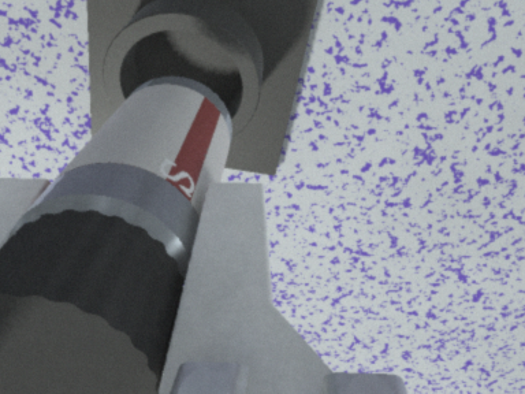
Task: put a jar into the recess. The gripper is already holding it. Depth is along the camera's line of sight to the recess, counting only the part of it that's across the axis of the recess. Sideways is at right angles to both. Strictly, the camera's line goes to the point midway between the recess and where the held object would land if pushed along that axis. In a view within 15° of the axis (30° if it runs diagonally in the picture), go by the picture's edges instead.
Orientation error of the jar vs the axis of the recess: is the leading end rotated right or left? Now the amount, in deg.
right, 3°
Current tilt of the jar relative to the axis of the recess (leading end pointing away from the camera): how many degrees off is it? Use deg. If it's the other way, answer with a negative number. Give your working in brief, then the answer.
If it were straight, the jar would be seen about 38° from end-on
It's seen about 31° from end-on
Its tail end leans 38 - 31 = 7° closer to the camera, so its leading end points farther from the camera
Final answer: 7
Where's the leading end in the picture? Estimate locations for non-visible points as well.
[179, 123]
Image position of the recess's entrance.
[181, 87]
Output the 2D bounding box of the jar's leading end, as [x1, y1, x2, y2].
[133, 81, 224, 163]
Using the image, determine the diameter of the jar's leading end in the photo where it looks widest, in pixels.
92 px
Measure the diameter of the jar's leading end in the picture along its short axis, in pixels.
80 px
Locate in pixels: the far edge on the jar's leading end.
[163, 159]
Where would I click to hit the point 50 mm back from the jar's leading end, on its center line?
[76, 317]
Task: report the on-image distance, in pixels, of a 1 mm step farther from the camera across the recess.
3.1
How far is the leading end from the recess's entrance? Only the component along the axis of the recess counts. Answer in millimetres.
15.1 mm
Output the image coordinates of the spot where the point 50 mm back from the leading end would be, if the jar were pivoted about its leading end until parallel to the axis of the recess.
[87, 353]
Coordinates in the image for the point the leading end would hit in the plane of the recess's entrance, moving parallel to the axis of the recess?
[192, 91]
